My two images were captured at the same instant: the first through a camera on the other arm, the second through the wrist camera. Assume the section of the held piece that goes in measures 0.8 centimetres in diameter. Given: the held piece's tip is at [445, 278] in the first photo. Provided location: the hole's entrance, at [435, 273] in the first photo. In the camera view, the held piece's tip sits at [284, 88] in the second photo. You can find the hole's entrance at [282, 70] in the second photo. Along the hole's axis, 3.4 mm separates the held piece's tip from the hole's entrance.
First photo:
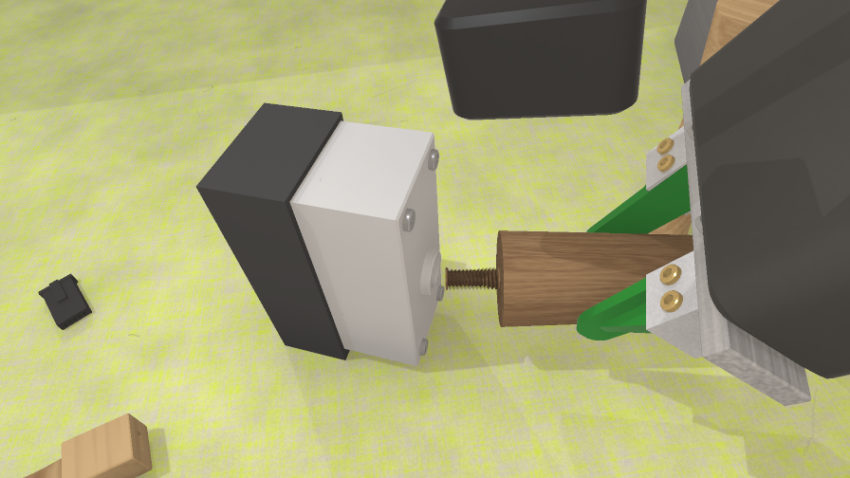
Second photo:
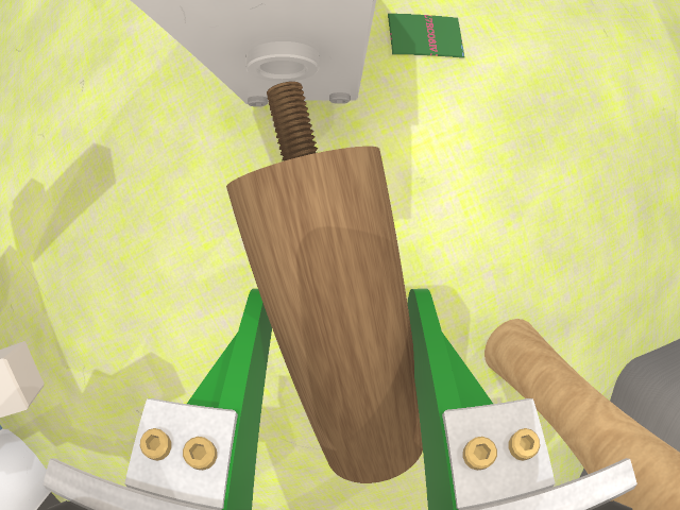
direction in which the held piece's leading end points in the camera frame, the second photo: [-0.24, -0.96, -0.16]
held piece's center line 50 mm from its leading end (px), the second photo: [339, 313]
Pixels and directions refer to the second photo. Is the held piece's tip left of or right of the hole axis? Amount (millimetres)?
right, 0.5 mm
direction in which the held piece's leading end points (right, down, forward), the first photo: [-1.00, 0.01, 0.10]
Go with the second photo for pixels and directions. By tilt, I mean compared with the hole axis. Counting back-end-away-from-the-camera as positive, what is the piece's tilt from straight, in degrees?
-3 degrees
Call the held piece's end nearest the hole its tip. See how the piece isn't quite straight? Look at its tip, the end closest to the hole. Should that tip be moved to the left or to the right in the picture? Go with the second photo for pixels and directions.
Right
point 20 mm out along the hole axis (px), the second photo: [280, 163]
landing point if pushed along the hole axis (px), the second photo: [284, 73]
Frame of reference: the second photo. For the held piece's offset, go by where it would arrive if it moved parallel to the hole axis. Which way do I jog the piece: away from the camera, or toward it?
toward
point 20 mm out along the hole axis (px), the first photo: [494, 284]
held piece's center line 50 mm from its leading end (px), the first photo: [598, 277]
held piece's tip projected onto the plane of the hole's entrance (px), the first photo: [435, 276]
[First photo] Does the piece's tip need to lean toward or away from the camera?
It needs to lean away from the camera.
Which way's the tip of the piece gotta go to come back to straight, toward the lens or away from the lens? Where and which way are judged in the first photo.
Away
